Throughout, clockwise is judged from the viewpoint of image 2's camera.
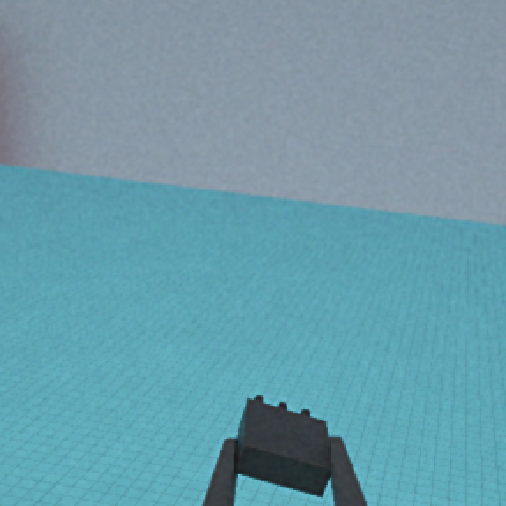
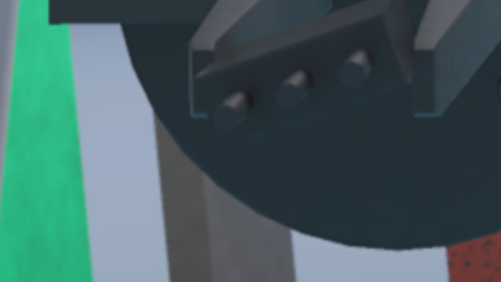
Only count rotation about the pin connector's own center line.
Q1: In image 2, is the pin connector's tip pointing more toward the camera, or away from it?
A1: toward
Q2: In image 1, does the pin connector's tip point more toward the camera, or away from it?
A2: away
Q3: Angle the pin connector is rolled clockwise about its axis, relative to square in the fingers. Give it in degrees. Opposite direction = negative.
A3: -19
